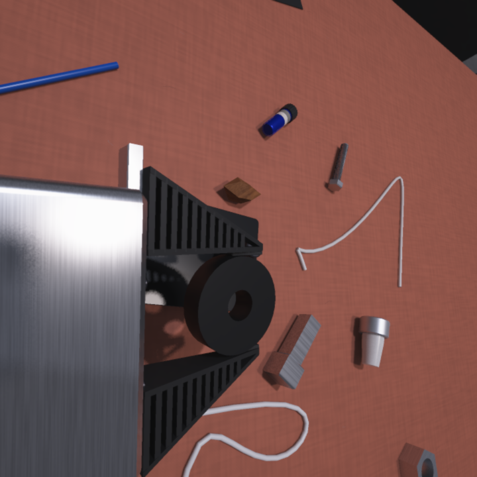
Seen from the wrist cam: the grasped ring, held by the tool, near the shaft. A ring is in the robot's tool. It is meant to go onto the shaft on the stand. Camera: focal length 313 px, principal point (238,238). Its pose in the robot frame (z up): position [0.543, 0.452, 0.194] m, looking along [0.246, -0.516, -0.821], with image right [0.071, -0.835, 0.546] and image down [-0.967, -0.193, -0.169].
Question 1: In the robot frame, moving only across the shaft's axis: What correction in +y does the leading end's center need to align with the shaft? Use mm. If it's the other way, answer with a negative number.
-25.4

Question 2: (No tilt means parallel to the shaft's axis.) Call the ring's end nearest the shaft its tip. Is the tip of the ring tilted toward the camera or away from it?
toward

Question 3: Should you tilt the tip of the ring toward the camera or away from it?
away

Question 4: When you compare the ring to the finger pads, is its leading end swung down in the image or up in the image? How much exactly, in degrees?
0°

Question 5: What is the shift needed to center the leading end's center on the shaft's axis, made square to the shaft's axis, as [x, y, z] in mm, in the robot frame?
[33.4, -25.4, 0.0]

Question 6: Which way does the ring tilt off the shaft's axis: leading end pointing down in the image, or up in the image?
up

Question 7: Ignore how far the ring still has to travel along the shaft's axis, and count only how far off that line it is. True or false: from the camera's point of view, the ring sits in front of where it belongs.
True

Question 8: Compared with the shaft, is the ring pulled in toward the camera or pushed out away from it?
Pulled in

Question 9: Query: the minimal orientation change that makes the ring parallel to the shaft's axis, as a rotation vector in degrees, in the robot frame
[-7, 11, 0]
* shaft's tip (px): (255,247)
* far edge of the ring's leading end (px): (258,292)
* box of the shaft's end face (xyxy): [248, 239, 262, 256]
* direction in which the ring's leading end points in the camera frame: [-0.62, -0.04, 0.78]
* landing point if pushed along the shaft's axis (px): (213,300)
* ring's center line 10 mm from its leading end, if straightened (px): (235,300)
